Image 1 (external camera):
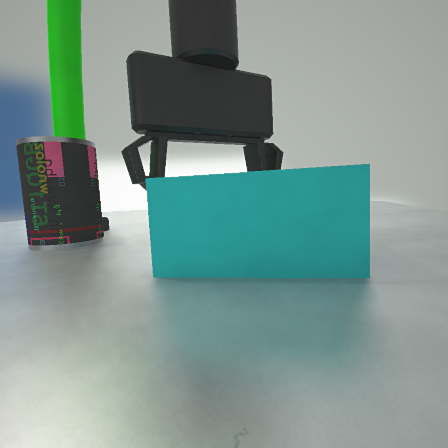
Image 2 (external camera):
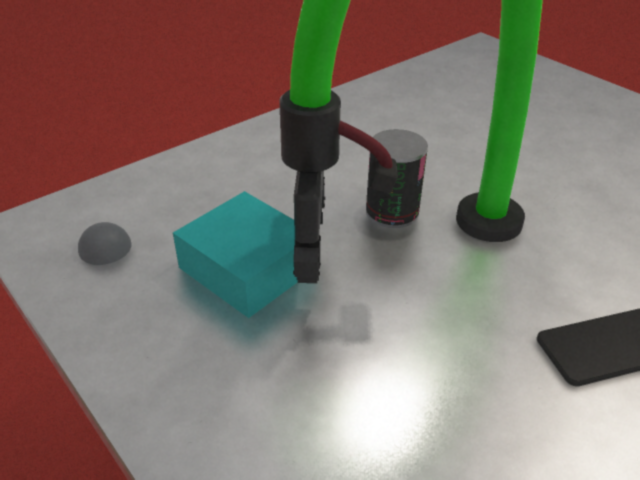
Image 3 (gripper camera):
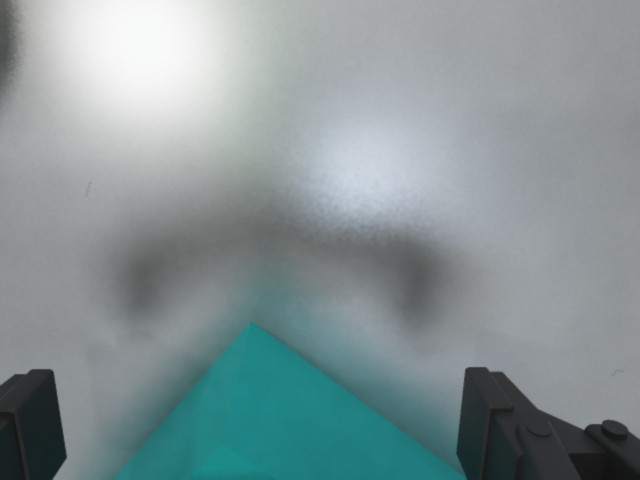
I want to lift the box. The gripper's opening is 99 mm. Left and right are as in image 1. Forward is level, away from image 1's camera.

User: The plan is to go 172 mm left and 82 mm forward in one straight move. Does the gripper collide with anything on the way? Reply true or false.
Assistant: true
